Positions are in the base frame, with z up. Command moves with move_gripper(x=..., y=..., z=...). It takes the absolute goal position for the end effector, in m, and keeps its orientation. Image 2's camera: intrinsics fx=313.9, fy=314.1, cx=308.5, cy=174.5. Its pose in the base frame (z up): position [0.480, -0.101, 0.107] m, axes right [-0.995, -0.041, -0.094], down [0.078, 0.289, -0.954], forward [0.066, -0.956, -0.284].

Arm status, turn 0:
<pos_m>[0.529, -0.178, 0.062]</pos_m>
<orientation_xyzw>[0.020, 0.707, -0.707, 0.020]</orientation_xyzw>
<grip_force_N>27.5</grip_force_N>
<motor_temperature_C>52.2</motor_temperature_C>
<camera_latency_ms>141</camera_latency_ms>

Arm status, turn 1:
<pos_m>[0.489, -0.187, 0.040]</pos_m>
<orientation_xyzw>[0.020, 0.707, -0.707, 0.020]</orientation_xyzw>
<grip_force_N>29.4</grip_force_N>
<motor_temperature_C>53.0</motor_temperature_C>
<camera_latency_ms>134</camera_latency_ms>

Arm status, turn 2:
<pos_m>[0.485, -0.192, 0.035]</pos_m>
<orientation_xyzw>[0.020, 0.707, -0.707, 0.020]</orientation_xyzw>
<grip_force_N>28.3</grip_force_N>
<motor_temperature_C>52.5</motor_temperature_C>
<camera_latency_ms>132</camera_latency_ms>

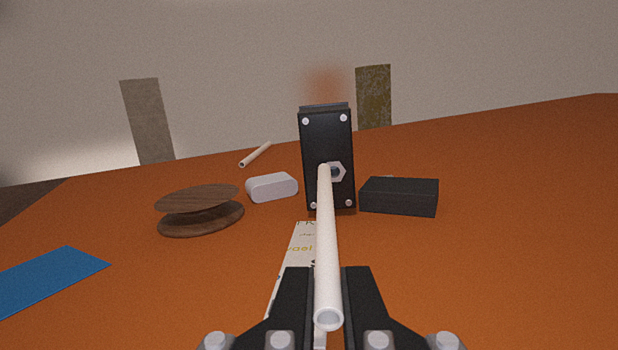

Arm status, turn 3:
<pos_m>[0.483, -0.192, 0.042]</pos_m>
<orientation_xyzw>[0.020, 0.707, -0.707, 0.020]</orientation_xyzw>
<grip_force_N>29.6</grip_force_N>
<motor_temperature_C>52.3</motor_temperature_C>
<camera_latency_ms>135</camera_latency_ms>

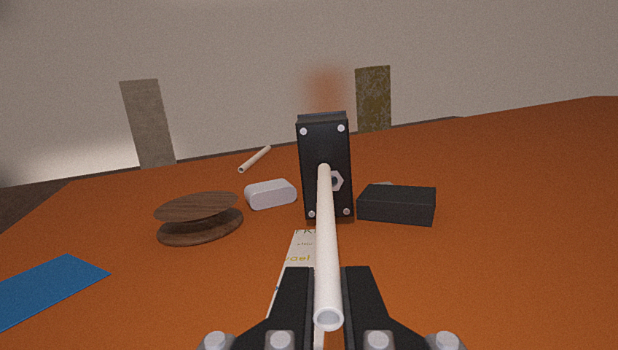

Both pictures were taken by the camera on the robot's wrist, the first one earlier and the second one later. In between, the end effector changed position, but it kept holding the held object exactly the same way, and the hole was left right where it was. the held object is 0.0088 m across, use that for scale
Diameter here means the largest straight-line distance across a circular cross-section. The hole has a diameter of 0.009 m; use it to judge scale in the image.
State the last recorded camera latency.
135 ms
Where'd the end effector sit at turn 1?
[0.489, -0.187, 0.040]
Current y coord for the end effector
-0.192
